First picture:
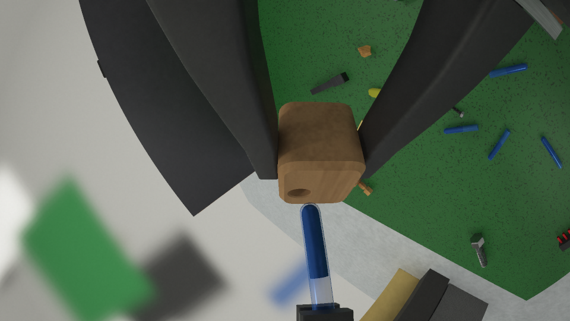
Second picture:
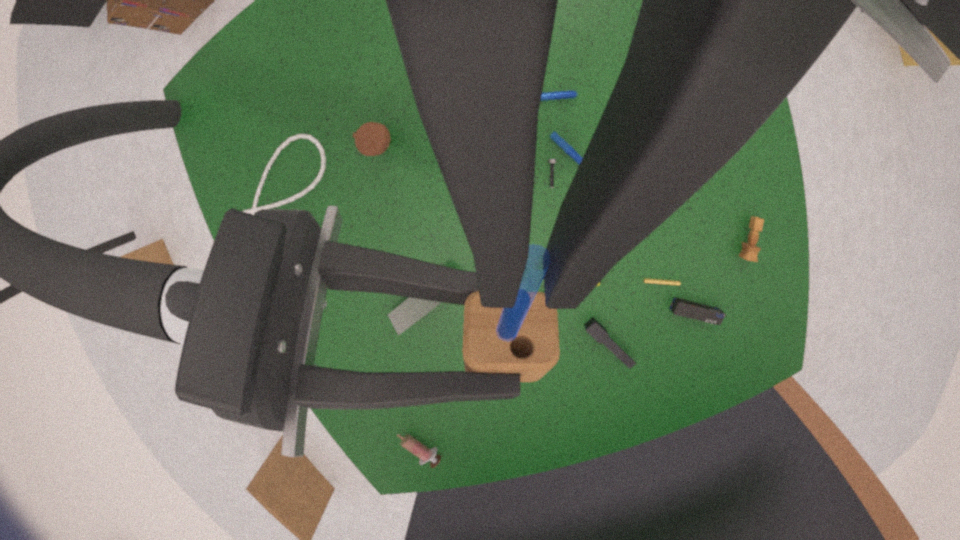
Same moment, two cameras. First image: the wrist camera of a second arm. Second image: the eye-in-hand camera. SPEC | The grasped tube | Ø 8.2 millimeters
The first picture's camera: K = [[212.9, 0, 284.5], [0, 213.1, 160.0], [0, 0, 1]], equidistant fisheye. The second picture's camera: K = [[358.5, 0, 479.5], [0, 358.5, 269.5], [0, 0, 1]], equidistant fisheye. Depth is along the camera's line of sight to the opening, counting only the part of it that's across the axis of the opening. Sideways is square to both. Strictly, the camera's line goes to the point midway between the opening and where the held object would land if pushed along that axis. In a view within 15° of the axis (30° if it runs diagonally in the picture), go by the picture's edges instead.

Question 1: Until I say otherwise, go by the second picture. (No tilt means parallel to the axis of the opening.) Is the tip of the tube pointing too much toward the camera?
Yes
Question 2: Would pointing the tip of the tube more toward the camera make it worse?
Yes
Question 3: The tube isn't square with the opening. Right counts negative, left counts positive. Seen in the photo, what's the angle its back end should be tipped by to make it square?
2°
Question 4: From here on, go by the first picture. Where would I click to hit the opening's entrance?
[299, 193]
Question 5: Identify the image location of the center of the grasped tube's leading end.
[308, 202]
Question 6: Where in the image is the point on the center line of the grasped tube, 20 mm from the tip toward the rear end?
[315, 252]
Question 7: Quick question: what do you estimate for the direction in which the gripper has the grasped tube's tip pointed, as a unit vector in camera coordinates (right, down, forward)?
[-0.11, -0.89, 0.45]
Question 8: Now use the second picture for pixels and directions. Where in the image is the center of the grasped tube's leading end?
[505, 334]
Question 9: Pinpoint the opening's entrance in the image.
[522, 346]
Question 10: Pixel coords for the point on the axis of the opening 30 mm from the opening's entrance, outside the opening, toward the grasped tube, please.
[533, 323]
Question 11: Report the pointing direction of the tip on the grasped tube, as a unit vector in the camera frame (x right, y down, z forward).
[-0.09, 0.54, 0.84]
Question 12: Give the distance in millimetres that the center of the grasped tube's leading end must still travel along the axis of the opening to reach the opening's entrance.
7 mm
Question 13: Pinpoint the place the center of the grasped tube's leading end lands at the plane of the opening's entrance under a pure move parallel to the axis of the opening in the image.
[503, 339]
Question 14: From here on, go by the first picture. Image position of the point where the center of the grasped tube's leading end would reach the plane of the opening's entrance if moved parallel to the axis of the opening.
[307, 186]
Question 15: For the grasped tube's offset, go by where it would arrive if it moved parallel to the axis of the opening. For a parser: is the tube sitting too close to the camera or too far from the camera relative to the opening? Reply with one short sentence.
It is too close to the camera.
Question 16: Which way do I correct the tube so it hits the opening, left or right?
left
